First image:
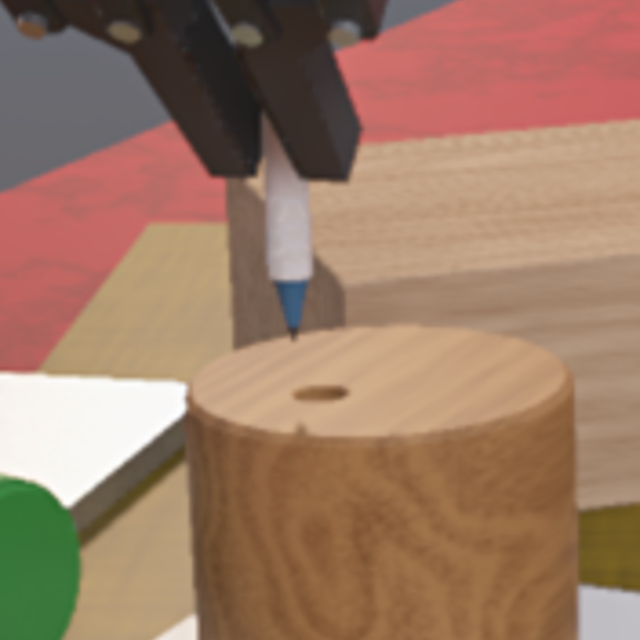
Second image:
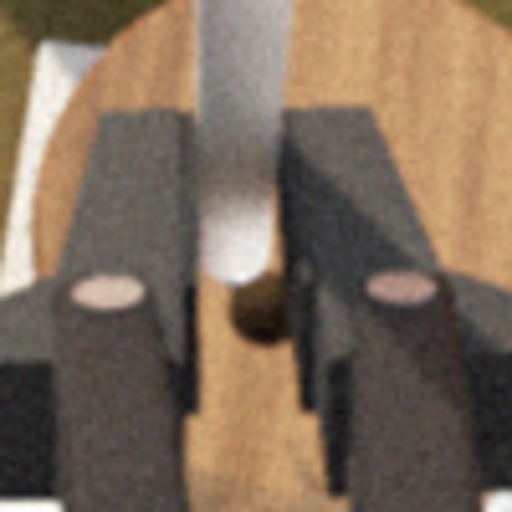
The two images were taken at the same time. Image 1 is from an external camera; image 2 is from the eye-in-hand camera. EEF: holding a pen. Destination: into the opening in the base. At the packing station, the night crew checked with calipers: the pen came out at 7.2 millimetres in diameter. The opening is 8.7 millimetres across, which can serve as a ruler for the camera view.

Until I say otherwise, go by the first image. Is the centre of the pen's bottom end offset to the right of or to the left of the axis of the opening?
Left
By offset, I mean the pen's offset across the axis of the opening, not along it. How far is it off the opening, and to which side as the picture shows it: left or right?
4.0 mm to the left
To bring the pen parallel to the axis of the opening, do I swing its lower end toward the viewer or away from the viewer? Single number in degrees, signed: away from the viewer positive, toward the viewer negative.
0.0
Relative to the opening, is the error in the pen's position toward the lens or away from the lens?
Away from the lens
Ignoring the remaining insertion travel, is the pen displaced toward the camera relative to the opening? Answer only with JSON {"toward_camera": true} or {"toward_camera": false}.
{"toward_camera": false}
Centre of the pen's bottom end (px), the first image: (294, 341)
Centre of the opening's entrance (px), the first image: (321, 393)
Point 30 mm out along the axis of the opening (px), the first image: (312, 215)
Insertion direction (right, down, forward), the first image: [0.03, 0.97, 0.24]
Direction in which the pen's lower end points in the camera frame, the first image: [0.03, 0.97, 0.24]
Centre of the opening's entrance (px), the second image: (267, 308)
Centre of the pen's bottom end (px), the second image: (230, 286)
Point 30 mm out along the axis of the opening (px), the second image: (278, 206)
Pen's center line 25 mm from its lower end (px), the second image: (234, 196)
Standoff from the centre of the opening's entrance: 8.7 mm
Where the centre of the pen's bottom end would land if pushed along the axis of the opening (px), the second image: (229, 312)
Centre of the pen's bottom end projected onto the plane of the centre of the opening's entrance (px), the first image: (296, 392)
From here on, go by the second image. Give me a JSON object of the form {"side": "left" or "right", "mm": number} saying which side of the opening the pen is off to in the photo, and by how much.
{"side": "left", "mm": 4.1}
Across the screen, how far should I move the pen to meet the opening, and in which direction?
4.1 mm to the right
